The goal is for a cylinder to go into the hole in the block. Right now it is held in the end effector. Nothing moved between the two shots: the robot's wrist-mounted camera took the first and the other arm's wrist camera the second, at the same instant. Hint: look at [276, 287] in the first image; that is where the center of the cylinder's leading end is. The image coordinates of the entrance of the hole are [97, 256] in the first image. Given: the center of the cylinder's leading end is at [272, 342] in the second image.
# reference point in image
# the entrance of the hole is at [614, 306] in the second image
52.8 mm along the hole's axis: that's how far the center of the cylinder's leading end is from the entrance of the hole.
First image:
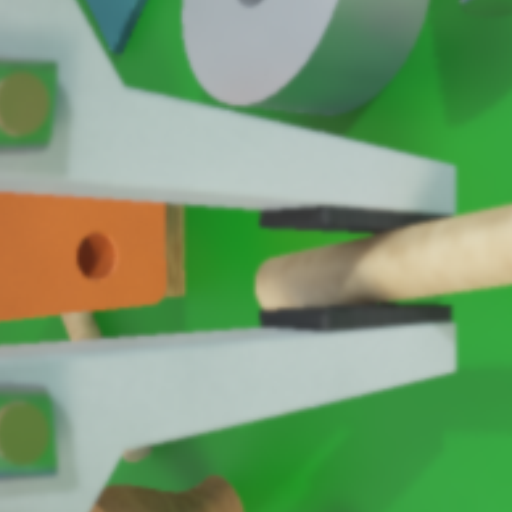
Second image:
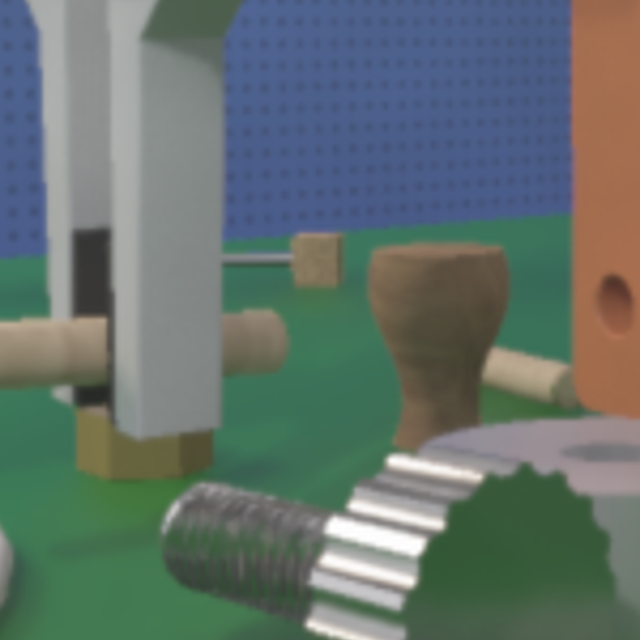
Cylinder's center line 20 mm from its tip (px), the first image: [371, 269]
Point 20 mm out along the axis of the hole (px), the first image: [149, 259]
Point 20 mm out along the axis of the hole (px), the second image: [496, 316]
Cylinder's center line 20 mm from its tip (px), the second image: [143, 349]
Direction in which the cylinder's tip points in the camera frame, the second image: [0.79, -0.01, 0.61]
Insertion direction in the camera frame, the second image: [0.88, -0.06, 0.47]
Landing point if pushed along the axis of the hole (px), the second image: [600, 312]
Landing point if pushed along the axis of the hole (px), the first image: [103, 274]

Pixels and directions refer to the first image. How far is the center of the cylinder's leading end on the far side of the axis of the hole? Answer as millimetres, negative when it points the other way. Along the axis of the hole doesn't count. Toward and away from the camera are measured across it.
1.6

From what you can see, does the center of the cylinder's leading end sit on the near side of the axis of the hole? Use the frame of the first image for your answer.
No

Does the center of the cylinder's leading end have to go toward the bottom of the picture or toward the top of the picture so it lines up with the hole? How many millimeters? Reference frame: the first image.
3.1 mm up

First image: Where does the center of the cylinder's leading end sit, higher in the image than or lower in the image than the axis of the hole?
Lower

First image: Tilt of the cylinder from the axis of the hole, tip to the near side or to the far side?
Far side

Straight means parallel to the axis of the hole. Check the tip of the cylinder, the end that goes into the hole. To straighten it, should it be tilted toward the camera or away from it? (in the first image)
Toward the camera

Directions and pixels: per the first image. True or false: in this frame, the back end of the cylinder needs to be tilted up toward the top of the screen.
False

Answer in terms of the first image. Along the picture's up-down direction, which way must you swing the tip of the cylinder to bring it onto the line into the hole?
Upward

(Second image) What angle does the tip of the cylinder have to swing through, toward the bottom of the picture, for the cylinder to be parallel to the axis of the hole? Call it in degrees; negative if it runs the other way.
-1.9

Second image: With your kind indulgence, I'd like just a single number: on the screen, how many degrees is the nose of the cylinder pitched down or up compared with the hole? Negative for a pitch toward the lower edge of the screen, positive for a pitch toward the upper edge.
-1.9°
